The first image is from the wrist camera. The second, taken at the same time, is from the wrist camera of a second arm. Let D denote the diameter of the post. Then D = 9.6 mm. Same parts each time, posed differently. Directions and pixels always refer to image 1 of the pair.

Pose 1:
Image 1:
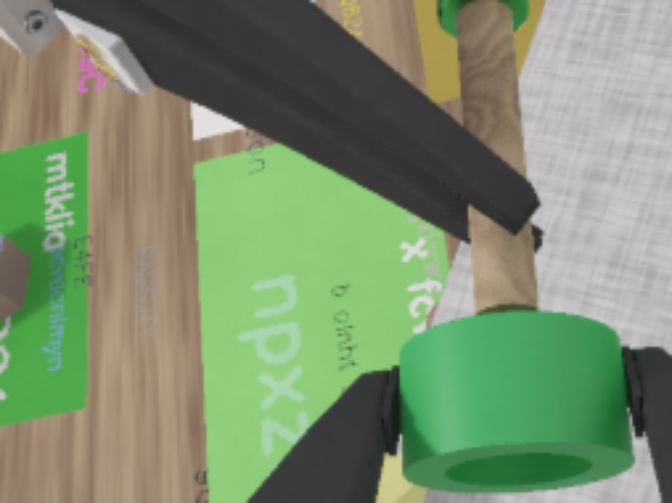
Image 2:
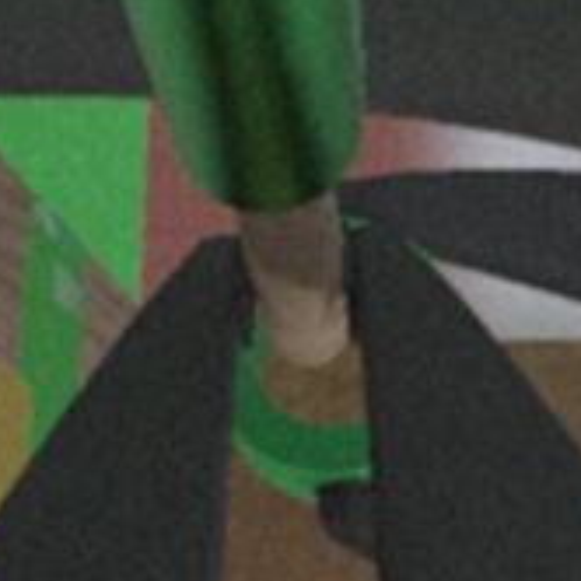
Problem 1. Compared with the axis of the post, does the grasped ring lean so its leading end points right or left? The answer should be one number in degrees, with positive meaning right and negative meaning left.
0
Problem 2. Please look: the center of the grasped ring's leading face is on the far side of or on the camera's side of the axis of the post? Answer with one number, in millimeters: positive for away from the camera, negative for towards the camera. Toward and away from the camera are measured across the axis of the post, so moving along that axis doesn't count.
-3
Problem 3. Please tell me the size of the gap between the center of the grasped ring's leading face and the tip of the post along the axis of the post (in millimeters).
6 mm

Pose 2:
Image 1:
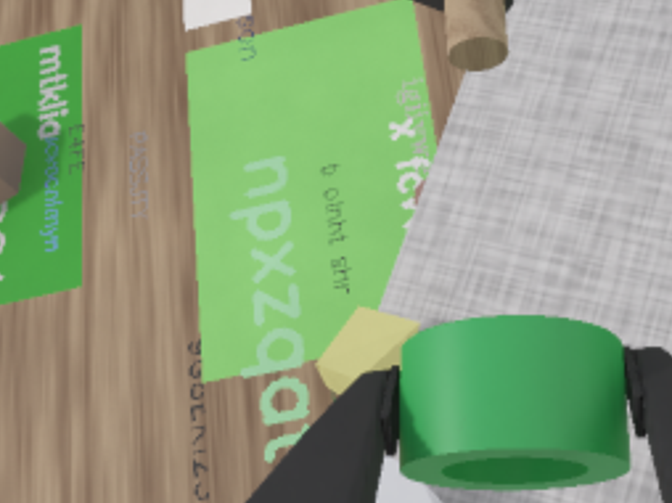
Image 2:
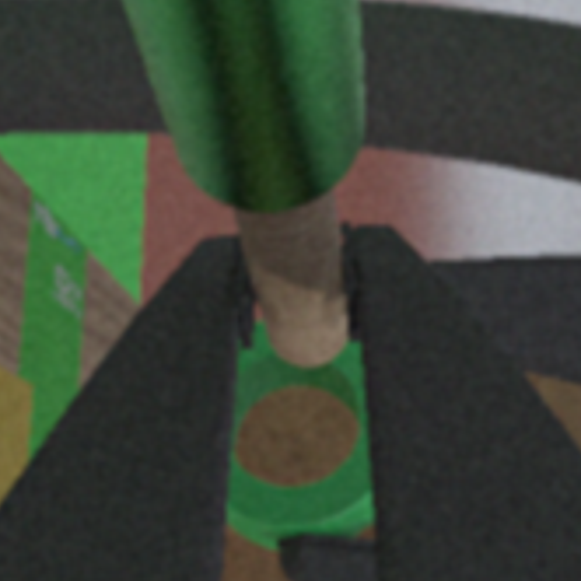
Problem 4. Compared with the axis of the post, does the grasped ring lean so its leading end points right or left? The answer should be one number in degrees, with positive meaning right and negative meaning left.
3
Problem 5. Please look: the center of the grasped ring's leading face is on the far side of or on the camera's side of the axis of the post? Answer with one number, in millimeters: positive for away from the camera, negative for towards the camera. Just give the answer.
5
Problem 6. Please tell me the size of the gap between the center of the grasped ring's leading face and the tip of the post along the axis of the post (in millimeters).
47 mm
